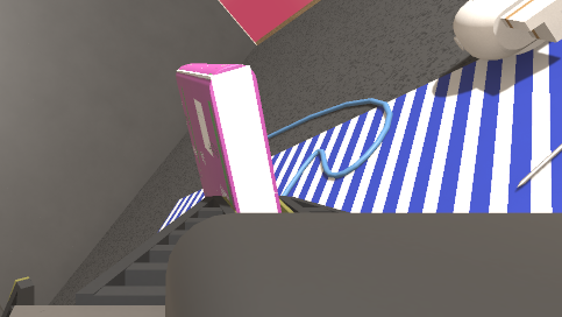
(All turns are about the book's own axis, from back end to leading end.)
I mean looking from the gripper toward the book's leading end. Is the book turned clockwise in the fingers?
no

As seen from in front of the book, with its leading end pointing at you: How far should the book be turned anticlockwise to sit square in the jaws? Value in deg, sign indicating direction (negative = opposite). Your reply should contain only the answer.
+16
